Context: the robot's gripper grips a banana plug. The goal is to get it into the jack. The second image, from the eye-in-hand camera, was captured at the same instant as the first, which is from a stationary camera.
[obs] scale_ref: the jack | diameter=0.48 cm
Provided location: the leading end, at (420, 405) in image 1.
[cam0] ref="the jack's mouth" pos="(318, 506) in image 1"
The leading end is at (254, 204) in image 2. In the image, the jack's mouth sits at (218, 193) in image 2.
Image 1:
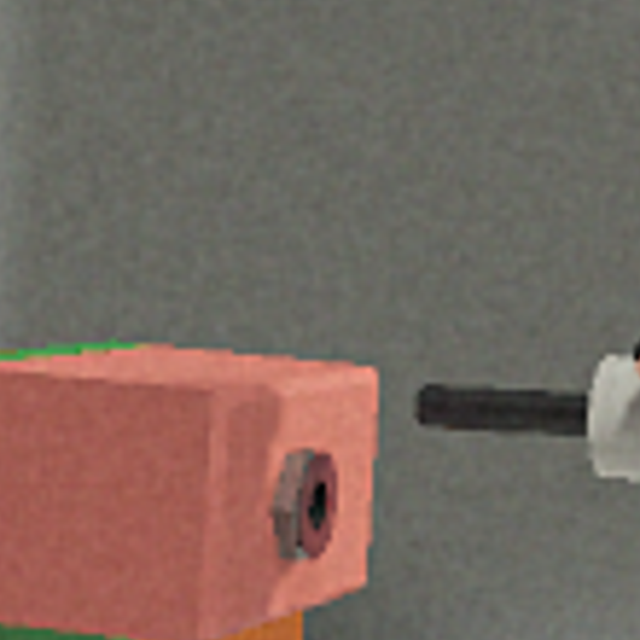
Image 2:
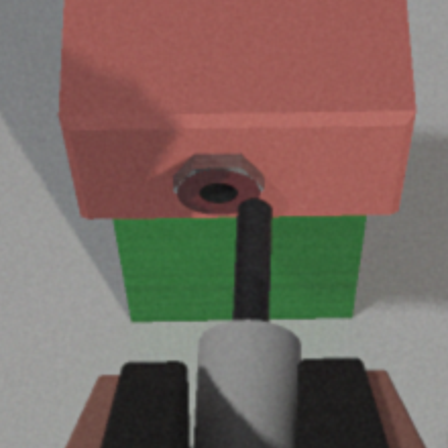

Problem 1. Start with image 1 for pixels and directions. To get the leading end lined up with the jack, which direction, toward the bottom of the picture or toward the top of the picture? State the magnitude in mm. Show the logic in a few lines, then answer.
Leading end at (420, 405), jack at (318, 506)
Gap along the axis ≈ 7.7 mm
Pushed straight in, it lands at (340, 398)
Its miss has a component of 109.9 px toward the top of the picture
Scale that way ≈ 10.91 px/mm
Offset = 109.9 / 10.91 = 10.1 mm
Final answer: Down, 10.1 mm
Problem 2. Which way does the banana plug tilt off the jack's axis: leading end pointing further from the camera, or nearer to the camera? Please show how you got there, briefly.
If it were straight, the banana plug would be seen about 72° from end-on
It's seen about 69° from end-on
Its tail end leans 72 - 69 = 3° nearer to the camera, so its leading end points further from the camera
Final answer: Further
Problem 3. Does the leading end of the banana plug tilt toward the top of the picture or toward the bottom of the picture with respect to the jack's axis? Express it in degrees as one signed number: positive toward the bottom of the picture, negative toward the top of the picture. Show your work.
Leading end at (420, 405)
20 mm back along its center line: (628, 417)
If it were straight, that would be at (631, 426)
The difference has a component of 8.5 px toward the top of the picture
At about 11.09 px/mm, that's 8.5 / 11.09 = 0.8 mm
Its tail end leans asin(0.8 / 20) = 2° that way, so its leading end points toward the bottom of the picture
Final answer: 2
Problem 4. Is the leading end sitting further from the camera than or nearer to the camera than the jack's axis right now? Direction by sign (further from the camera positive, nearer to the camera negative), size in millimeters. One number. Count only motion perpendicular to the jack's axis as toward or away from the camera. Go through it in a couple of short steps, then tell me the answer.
Image 1: leading end at (420, 405), jack at (318, 506)
Image 2: leading end at (254, 204), jack at (218, 193)
Let g be the gap along the axis, d the offset away from image 1's camera, and s the offset downward in image 1
s ≈ -10.1 mm
In image 1 it looks 8.2 mm out along the axis: 0.94 g + 0.33 d + 0.01 s = 8.2
In image 2 it looks 4.1 mm across the axis (right is positive): 1.0 d - 0.09 s = 4.1
Solving: g = 7.7 mm, d = 3.2 mm
Final answer: 3.2
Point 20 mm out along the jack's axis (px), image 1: (528, 528)
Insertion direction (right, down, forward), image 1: [-0.97, -0.10, 0.20]
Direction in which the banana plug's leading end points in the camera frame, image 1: [-0.97, -0.06, 0.25]
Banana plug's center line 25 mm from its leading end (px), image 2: (247, 404)
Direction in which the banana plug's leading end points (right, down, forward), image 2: [0.02, -0.88, 0.47]
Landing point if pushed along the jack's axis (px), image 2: (253, 147)
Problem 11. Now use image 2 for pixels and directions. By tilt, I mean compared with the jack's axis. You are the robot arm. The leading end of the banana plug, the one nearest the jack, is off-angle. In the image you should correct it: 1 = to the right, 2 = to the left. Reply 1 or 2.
2
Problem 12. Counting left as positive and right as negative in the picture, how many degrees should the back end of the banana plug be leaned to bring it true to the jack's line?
-3°
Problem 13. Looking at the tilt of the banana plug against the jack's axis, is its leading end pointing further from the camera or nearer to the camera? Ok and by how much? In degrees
Further, 3°
